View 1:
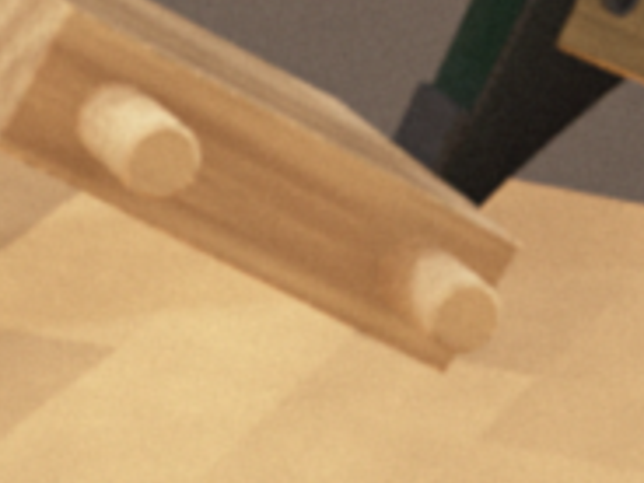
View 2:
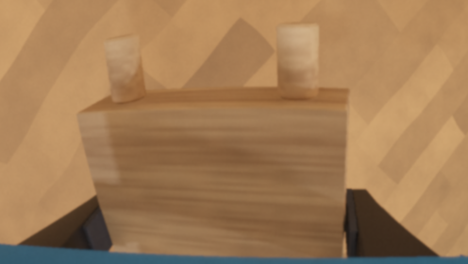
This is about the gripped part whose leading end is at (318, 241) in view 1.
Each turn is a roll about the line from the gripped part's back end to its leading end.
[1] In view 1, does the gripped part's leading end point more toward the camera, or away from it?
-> Toward
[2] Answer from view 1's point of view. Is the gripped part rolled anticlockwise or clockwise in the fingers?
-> Clockwise
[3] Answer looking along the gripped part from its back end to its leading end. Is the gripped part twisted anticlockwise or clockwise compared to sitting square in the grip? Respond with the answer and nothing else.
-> Anticlockwise
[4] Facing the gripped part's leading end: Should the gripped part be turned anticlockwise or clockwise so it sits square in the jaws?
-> Anticlockwise
